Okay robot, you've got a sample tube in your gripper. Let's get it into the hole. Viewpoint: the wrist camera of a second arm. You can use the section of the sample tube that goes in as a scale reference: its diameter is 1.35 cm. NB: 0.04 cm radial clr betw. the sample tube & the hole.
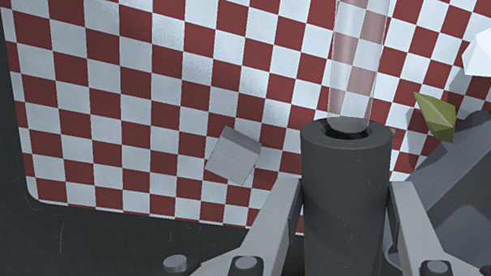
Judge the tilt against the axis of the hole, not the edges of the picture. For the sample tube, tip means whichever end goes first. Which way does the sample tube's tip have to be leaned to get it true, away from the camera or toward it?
Toward

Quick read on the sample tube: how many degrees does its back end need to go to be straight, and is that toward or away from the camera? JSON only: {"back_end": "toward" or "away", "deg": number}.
{"back_end": "away", "deg": 16}

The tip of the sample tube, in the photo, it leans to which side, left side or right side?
left

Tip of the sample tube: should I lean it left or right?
Right.

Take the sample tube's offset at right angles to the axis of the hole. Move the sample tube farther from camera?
No

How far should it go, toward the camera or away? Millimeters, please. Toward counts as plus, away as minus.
+2 mm
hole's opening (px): [346, 130]
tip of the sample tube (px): [347, 122]
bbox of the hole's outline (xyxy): [324, 123, 368, 138]
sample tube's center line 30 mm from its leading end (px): [359, 28]
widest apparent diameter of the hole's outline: 44 px
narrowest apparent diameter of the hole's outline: 15 px
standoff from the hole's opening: 2 mm
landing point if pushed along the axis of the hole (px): [347, 128]
